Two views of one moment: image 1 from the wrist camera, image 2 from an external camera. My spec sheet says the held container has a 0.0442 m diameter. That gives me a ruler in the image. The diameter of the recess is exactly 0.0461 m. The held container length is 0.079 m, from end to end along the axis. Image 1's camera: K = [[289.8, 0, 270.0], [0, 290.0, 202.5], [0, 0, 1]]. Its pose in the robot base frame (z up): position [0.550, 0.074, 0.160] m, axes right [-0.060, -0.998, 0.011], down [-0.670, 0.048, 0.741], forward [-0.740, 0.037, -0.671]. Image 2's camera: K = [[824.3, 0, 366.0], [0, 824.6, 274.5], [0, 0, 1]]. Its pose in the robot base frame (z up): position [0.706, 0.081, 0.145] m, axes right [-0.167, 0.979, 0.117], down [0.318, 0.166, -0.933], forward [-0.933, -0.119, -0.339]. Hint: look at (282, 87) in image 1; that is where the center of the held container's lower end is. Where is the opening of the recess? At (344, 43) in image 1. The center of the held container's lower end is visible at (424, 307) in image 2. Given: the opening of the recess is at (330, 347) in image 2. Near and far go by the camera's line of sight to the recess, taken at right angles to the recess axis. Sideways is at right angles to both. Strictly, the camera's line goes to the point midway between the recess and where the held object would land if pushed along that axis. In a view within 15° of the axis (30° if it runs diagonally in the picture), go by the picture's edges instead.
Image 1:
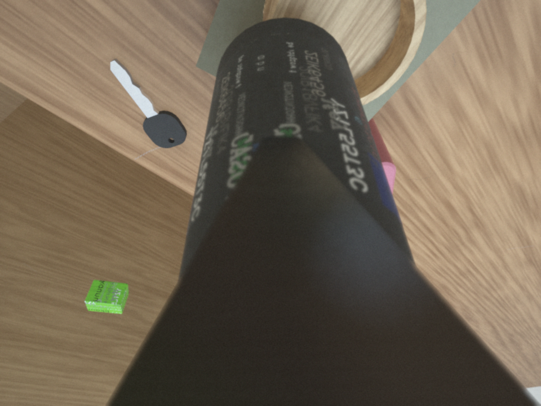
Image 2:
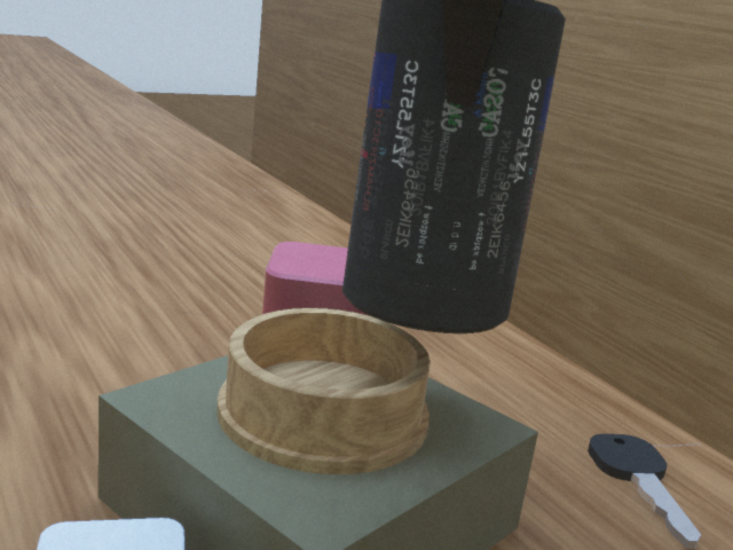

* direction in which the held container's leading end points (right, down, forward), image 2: [-0.14, 0.96, 0.25]
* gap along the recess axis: 12.4 mm
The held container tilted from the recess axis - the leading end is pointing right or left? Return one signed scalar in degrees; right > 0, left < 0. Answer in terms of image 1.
2
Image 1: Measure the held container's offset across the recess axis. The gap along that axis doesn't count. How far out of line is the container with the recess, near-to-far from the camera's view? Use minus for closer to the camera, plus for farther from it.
+1.2 mm
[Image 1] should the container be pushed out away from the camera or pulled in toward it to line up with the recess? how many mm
pulled in toward the camera, 1.2 mm
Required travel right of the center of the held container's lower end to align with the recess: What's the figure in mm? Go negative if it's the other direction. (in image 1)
23.7
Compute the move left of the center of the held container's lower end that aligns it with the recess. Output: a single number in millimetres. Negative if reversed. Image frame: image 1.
-23.7
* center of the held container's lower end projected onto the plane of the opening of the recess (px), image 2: (417, 349)
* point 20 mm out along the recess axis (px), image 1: (356, 67)
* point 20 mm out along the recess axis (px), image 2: (338, 276)
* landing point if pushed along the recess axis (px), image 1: (281, 71)
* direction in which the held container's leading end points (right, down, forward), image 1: [-0.01, -0.80, 0.60]
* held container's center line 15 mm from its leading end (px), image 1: (284, 114)
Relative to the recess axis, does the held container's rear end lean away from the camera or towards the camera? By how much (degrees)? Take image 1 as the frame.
5 deg away
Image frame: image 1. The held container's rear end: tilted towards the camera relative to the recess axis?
no
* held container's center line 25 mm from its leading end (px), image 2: (439, 215)
